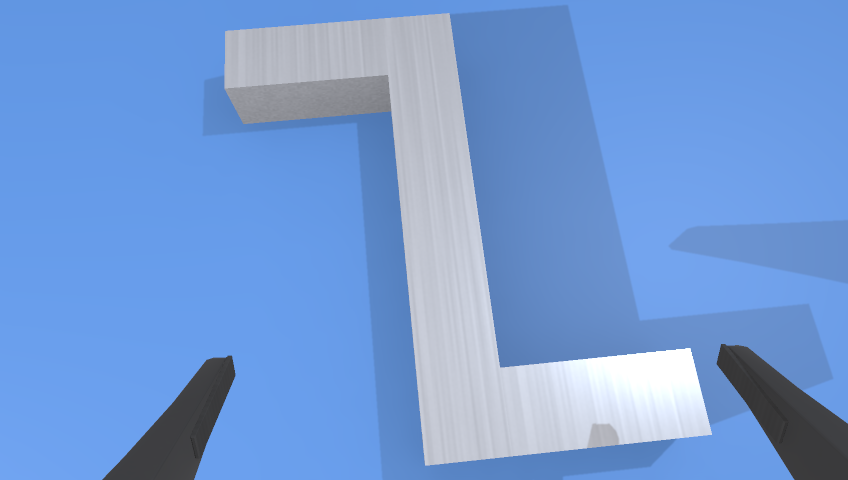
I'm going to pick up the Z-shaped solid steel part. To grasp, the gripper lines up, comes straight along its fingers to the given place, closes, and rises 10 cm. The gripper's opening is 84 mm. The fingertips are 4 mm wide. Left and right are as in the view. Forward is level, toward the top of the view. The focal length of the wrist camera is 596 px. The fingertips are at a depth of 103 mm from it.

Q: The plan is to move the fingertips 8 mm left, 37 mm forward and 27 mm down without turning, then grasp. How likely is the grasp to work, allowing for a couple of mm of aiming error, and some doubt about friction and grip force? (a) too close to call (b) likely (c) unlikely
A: a

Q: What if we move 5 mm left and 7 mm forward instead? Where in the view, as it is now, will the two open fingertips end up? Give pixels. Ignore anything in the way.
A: [209, 324] and [680, 313]

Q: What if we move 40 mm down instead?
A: [284, 389] and [639, 381]

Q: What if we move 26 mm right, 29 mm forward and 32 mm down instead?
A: [395, 263] and [743, 255]

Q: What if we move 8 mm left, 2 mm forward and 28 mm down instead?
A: [234, 372] and [618, 363]

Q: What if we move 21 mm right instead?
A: [356, 365] and [839, 353]
